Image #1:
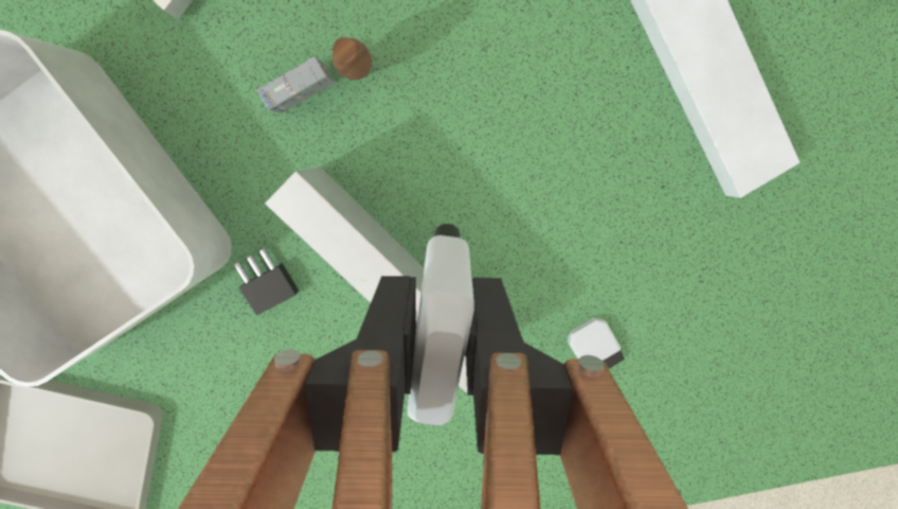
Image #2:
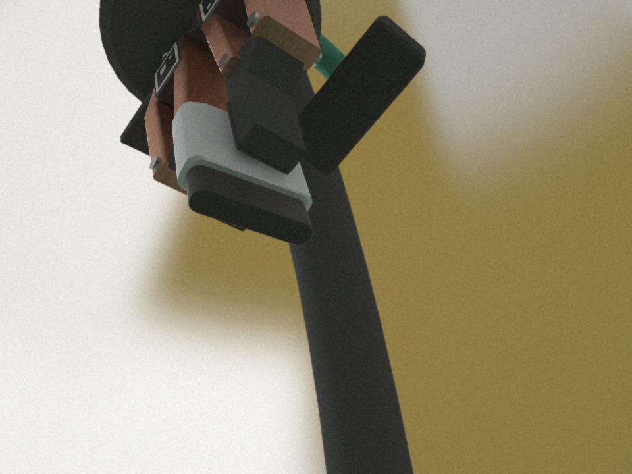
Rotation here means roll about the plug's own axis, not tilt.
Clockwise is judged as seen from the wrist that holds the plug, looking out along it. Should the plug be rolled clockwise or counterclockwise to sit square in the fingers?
counterclockwise
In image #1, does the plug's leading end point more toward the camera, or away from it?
away
